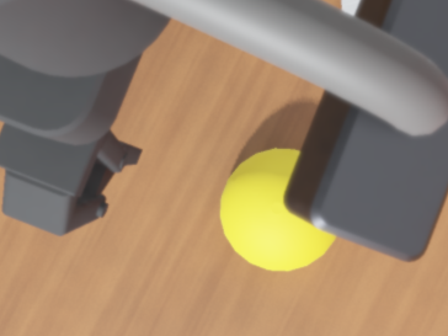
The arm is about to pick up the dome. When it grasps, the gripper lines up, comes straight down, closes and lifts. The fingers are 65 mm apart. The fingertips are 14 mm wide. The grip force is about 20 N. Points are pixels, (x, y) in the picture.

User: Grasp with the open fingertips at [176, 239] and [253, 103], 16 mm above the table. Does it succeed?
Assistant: No
